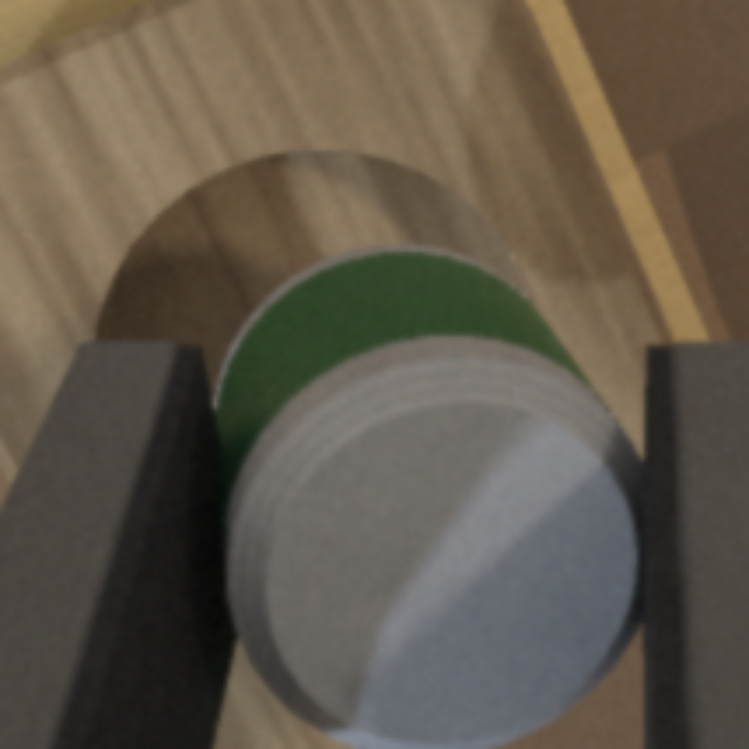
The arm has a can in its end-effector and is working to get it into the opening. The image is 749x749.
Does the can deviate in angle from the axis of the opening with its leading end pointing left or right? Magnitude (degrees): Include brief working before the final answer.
Leading end at (391, 405)
20 mm back along its center line: (432, 515)
If it were straight, that would be at (405, 486)
The difference has a component of 26.8 px right
At about 16.55 px/mm, that's 26.8 / 16.55 = 1.6 mm
Its tail end leans asin(1.6 / 20) = 5° that way, so its leading end points left
Answer: 5 degrees left
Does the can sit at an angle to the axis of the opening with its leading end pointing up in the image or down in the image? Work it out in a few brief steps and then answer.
Leading end at (391, 405)
20 mm back along its center line: (432, 515)
If it were straight, that would be at (405, 486)
The difference has a component of 30.3 px down in the image
At about 15.79 px/mm, that's 30.3 / 15.79 = 1.9 mm
Its tail end leans asin(1.9 / 20) = 5° that way, so its leading end points up in the image
Answer: Up
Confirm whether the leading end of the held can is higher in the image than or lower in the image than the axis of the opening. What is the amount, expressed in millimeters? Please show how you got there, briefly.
Leading end at (391, 405), opening at (323, 371)
Gap along the axis ≈ 11.6 mm
Pushed straight in, it lands at (384, 368)
Its miss has a component of 1.2 px up in the image
Scale that way ≈ 12.45 px/mm
Offset = 1.2 / 12.45 = 0.1 mm
Answer: 0.1 mm higher
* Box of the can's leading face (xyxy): [242, 264, 533, 538]
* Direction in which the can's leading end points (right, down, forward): [-0.25, -0.28, 0.93]
